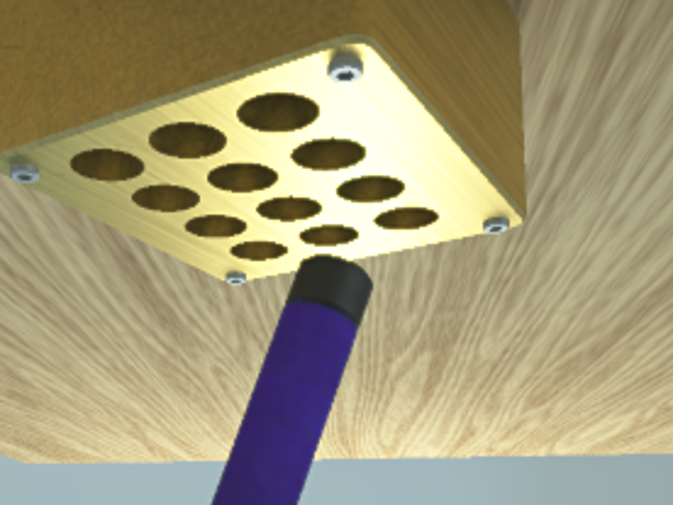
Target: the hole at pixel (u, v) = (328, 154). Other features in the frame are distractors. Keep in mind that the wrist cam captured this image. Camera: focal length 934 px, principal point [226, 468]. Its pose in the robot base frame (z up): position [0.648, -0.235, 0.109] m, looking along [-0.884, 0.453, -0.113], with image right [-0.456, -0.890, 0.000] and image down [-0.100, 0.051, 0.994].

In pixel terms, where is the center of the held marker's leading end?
[338, 270]

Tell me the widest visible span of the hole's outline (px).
77

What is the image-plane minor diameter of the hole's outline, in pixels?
34

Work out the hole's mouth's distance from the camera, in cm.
16.3 cm

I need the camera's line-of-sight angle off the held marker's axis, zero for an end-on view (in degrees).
66

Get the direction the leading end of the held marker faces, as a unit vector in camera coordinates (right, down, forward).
[0.34, -0.92, 0.19]

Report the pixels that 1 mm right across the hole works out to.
6.1

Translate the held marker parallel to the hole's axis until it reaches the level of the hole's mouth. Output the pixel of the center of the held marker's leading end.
[336, 131]

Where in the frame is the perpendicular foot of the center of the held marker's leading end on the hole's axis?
[330, 287]

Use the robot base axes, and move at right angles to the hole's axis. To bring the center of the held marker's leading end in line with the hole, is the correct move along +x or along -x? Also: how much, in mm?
7.3 mm -x

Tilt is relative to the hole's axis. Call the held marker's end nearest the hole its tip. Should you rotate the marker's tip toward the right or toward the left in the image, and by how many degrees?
Toward the left, 19°

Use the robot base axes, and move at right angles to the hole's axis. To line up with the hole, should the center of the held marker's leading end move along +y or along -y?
+y

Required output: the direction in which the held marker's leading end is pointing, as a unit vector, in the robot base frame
[-0.23, -0.26, -0.94]

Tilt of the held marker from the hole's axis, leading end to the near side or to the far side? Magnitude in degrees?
8° to the far side

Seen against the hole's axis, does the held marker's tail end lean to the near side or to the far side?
Near side

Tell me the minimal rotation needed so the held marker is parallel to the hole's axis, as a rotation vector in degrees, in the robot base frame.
[15, -13, 0]

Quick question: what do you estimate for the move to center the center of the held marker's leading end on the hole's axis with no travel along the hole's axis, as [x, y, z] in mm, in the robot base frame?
[-7.3, 4.0, 0.0]

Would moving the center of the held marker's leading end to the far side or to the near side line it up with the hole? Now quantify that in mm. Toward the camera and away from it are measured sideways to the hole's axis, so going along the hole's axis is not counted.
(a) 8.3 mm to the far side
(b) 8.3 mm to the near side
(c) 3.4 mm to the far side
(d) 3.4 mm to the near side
a

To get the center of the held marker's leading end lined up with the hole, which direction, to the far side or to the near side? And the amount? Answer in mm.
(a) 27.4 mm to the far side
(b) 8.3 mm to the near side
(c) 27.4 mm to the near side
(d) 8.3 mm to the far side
d

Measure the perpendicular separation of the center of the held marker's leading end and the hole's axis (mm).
8.3
